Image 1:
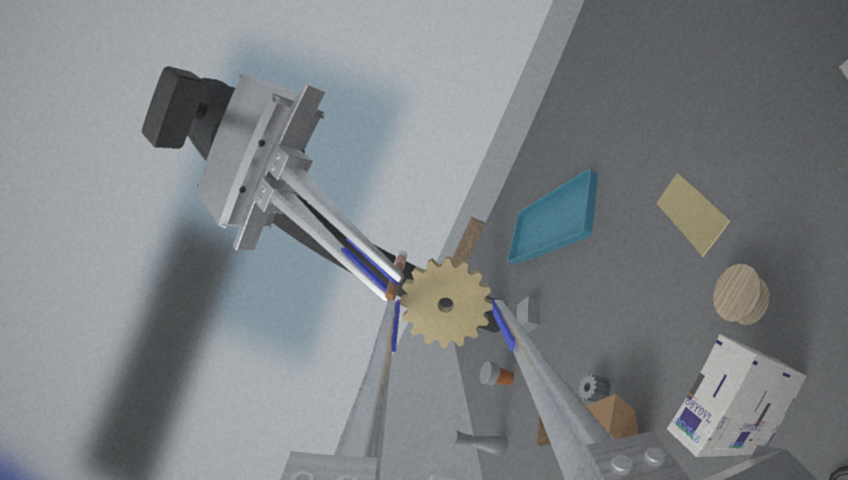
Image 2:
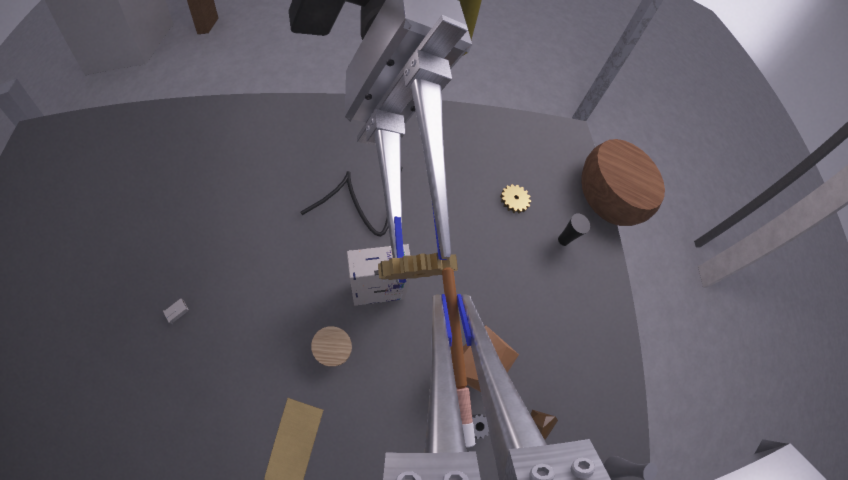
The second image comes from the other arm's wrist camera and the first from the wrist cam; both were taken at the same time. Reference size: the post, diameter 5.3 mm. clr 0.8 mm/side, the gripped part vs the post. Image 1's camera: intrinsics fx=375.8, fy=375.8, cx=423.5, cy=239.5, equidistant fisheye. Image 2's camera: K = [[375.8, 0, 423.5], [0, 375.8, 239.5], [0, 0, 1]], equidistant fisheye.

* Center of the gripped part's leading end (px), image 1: (446, 300)
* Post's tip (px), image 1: (390, 296)
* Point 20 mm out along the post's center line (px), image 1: (385, 313)
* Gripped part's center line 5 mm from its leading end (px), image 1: (445, 303)
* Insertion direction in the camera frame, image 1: [0.01, -0.20, 0.98]
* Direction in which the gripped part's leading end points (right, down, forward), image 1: [0.11, -0.13, 0.99]
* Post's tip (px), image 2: (447, 268)
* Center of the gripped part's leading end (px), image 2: (418, 274)
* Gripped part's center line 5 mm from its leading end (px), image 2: (417, 264)
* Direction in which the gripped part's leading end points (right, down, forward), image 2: [0.11, 0.98, -0.19]
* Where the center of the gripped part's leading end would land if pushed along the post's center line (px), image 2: (419, 280)
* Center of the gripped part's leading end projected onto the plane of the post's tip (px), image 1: (446, 297)
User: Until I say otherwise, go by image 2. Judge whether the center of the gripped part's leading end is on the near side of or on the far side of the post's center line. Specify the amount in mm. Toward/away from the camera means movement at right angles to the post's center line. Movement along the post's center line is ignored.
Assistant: 22 mm to the far side
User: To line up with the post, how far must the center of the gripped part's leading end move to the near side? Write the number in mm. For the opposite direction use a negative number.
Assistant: +22
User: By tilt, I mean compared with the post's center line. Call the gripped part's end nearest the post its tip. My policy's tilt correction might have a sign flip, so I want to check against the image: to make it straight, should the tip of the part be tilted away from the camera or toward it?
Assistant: The tip should be tilted toward the camera.
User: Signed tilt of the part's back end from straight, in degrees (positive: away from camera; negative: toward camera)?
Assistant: -7°
